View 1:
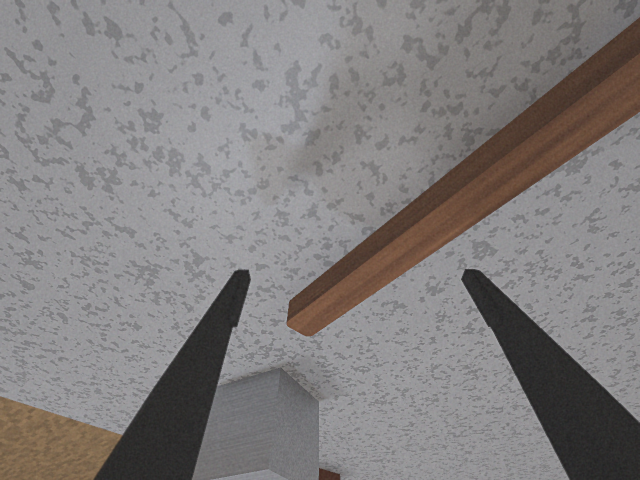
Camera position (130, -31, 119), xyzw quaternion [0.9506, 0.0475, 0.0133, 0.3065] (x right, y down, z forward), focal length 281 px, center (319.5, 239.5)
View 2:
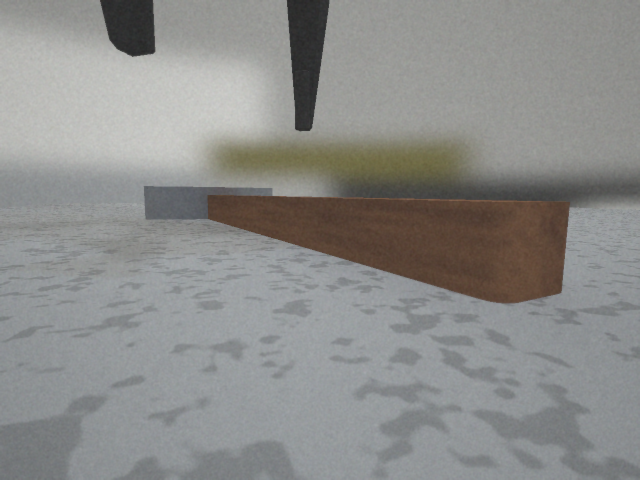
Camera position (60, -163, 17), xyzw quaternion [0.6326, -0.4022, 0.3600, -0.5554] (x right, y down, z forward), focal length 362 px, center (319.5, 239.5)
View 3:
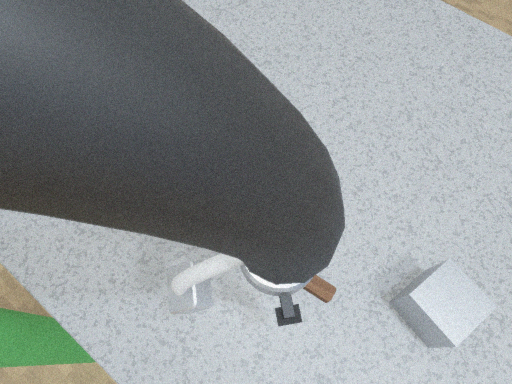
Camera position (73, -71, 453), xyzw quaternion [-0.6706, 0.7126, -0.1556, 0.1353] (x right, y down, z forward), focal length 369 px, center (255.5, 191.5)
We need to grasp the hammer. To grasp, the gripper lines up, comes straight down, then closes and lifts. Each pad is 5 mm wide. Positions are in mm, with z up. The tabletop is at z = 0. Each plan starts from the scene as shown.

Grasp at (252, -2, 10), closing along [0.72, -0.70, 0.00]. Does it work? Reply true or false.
true

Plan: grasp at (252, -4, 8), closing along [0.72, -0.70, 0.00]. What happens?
It's held firmly, and lifts cleanly.

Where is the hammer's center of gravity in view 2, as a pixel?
(228, 203)
